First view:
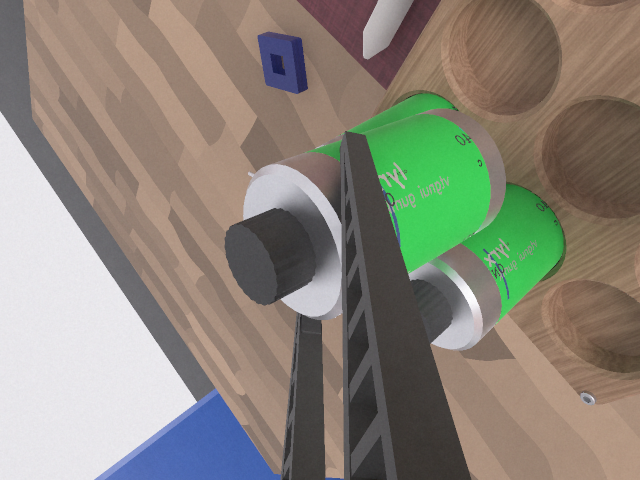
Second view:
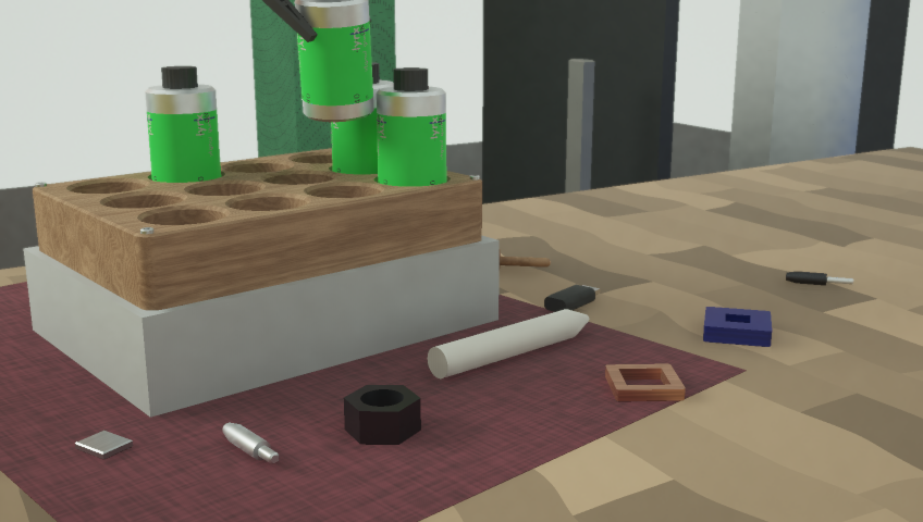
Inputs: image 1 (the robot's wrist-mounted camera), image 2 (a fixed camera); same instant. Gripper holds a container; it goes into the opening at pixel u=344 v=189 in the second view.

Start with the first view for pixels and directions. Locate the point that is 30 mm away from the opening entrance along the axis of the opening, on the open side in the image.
(445, 86)

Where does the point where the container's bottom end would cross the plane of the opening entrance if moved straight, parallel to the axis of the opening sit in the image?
(517, 125)

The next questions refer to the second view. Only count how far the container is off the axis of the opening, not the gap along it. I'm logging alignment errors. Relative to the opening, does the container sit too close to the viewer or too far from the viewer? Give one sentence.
It sits too far from the viewer.

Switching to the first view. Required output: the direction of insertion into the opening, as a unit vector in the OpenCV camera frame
[0.71, -0.47, 0.52]

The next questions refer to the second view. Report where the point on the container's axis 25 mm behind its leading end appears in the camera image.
(336, 72)

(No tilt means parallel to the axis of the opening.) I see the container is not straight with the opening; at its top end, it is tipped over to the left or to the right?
It is tipped to the left.

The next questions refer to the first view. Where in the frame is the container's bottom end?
(450, 172)

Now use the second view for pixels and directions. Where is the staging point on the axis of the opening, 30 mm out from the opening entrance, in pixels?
(342, 138)

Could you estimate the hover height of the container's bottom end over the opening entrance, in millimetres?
41.3

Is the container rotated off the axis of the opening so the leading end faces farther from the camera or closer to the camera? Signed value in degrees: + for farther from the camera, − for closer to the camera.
+8

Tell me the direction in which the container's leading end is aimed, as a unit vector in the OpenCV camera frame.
[0.02, 0.92, 0.40]

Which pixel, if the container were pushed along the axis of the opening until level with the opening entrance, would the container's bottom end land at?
(341, 181)

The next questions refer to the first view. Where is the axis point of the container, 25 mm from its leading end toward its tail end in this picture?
(400, 195)

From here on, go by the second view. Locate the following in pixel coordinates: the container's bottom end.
(339, 113)

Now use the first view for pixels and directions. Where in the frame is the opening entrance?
(496, 58)

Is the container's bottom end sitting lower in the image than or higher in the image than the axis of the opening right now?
lower
